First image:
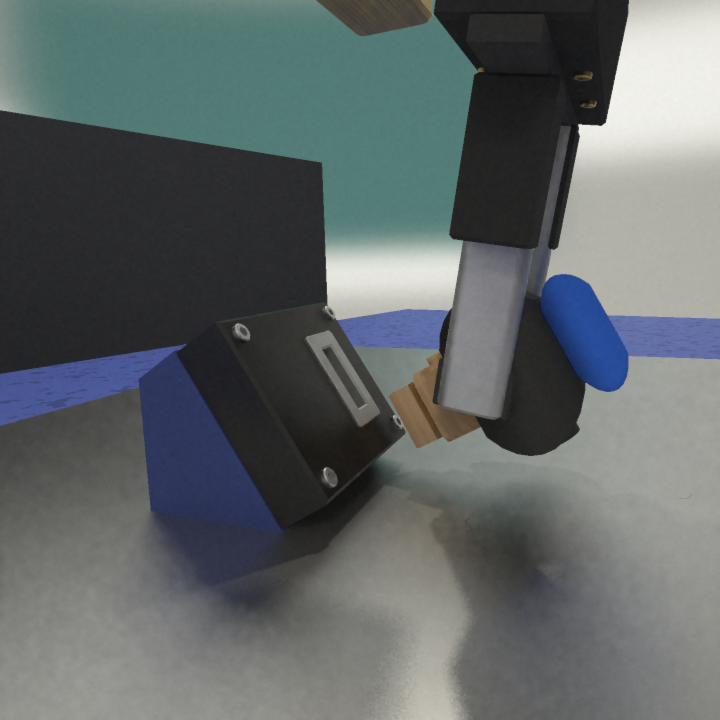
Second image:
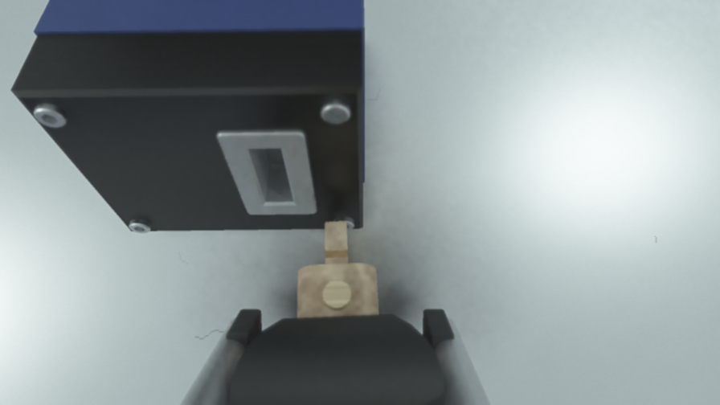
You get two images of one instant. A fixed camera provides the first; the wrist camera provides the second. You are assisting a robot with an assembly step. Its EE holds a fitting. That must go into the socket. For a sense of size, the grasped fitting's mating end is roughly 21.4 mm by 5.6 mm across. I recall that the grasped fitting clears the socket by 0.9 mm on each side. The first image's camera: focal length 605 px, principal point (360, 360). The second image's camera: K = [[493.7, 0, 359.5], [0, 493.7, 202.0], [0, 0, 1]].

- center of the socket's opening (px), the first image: (345, 376)
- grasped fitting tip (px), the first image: (404, 420)
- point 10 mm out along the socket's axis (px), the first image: (367, 361)
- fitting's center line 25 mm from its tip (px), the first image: (465, 389)
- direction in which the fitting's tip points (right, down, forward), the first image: [-0.80, 0.46, 0.38]
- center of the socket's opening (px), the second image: (272, 179)
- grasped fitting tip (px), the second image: (336, 237)
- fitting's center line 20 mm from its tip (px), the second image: (338, 307)
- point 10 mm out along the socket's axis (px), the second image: (268, 214)
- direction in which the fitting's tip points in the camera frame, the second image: [-0.04, -0.88, 0.47]
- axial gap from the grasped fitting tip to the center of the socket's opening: 4 mm
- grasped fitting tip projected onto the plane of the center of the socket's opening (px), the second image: (337, 226)
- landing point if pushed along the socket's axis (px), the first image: (396, 425)

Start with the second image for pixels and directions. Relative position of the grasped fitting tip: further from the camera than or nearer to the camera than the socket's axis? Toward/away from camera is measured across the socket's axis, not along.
further

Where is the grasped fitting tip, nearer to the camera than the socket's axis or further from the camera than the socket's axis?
further

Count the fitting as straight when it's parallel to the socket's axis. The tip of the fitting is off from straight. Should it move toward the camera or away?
away

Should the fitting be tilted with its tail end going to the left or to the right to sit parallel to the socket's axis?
left

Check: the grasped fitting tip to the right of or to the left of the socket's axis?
right

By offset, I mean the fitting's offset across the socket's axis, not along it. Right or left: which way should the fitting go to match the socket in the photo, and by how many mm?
Left, 18 mm
